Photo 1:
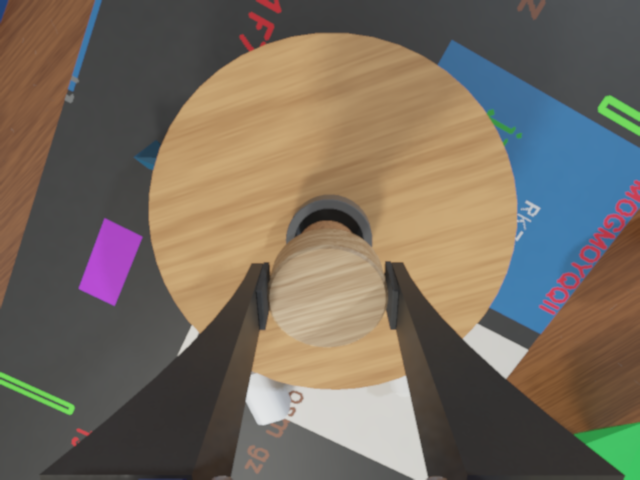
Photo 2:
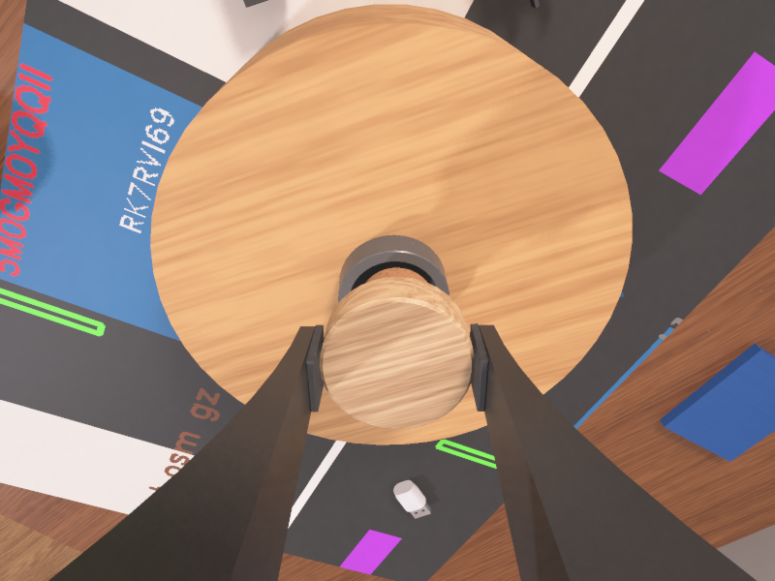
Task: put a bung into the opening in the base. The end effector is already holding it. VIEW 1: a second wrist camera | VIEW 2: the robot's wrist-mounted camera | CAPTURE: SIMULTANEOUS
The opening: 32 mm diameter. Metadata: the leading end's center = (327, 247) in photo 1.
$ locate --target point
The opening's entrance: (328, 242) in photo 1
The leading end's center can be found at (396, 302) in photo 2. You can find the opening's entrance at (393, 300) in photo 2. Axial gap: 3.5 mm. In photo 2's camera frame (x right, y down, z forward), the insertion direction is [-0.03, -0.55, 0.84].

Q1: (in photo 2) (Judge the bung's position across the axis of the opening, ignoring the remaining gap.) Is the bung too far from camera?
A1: No
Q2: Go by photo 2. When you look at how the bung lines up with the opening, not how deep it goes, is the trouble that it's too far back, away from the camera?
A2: No
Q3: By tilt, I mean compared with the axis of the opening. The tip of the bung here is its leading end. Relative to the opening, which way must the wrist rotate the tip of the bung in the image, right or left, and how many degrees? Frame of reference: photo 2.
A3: Left, 2 degrees
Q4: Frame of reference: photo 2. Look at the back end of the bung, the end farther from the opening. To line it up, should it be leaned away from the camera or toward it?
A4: Away
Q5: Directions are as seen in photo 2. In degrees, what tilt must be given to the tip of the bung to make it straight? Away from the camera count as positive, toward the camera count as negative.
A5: -8°
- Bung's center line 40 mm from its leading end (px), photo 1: (327, 295)
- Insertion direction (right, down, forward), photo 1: [0.06, -0.29, 0.95]
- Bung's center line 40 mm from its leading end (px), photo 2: (397, 363)
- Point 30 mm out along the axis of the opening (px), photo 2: (398, 353)
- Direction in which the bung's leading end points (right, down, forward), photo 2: [0.01, -0.42, 0.91]
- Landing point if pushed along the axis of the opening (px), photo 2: (396, 296)
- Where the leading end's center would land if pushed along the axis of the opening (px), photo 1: (327, 245)
